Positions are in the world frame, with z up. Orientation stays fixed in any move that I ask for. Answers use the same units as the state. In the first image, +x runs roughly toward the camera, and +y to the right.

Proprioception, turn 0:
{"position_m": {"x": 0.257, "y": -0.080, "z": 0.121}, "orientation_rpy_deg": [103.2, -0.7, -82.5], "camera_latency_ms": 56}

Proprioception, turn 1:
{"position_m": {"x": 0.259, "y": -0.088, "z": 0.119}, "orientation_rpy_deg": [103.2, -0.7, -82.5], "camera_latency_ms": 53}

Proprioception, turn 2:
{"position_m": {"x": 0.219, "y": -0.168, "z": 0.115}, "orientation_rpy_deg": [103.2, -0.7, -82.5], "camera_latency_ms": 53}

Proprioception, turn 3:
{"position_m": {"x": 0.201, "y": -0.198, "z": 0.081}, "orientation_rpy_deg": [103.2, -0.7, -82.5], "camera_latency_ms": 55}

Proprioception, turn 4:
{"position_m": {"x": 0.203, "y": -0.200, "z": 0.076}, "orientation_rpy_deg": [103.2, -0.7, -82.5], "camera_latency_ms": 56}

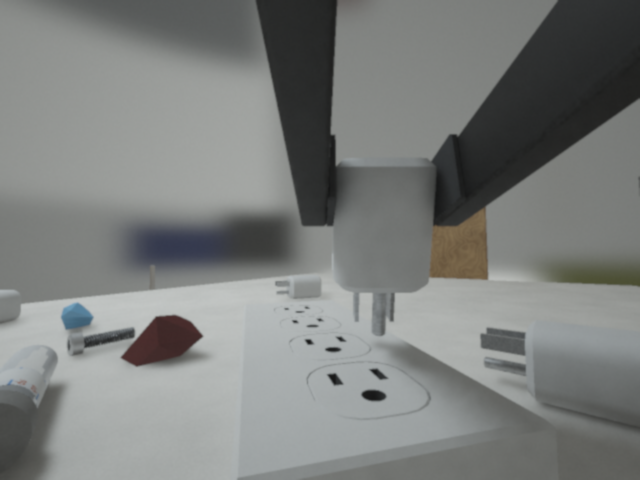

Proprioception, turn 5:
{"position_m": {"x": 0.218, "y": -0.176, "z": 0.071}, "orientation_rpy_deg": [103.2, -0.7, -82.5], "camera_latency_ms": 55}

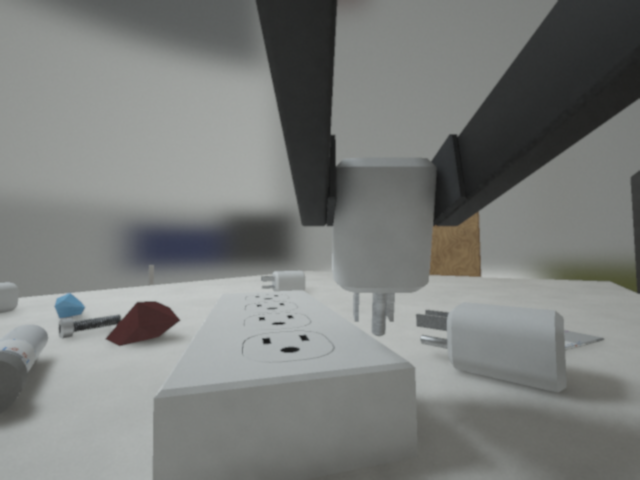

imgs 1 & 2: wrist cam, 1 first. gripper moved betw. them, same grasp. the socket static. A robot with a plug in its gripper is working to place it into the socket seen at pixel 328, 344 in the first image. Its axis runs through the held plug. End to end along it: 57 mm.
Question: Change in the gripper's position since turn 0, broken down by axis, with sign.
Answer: {"x": -0.039, "y": -0.096, "z": -0.050}
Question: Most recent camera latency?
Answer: 55 ms
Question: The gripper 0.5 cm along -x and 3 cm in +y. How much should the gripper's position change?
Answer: {"x": -0.005, "y": 0.030, "z": 0.000}
